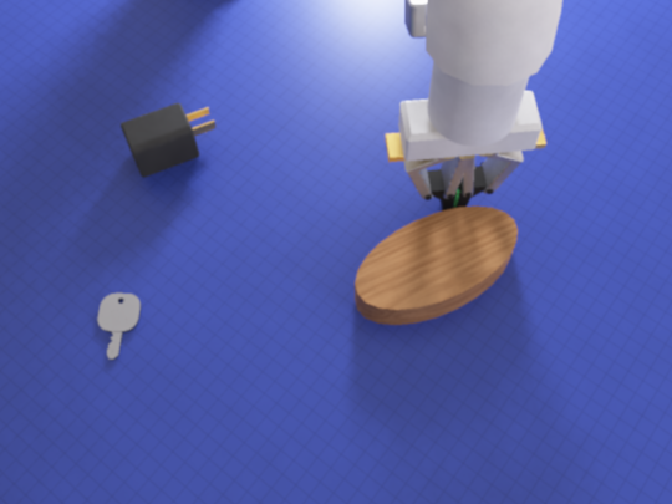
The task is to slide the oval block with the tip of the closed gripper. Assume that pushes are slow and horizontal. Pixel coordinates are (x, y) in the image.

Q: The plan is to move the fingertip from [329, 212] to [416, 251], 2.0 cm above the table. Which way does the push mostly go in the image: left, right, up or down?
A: right

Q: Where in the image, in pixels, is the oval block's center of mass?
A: [436, 264]

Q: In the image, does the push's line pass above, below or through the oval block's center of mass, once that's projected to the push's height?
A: Through it

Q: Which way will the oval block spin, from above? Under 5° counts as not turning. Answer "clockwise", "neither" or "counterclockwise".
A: neither
